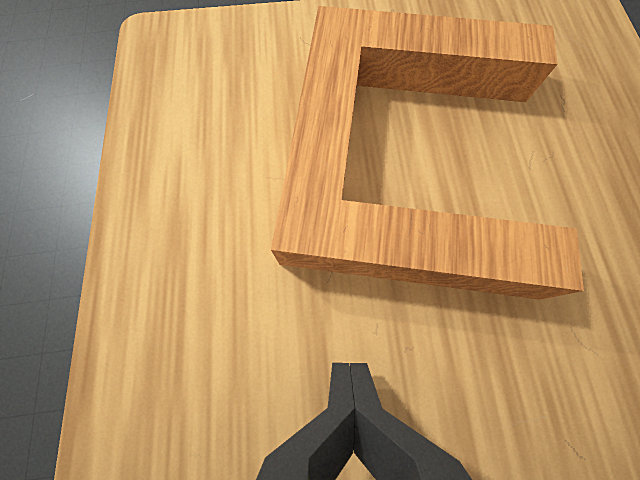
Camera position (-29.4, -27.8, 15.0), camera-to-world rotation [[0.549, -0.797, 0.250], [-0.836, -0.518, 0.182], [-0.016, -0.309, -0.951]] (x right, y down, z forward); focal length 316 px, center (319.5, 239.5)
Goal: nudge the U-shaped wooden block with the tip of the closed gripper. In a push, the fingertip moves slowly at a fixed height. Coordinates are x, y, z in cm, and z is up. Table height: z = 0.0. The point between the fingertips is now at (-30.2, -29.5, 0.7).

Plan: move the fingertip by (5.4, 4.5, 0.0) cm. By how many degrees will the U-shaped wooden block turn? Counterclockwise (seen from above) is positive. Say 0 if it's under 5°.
-8

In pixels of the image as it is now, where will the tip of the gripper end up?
(328, 225)

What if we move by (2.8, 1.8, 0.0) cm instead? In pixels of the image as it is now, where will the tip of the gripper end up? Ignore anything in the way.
(347, 300)
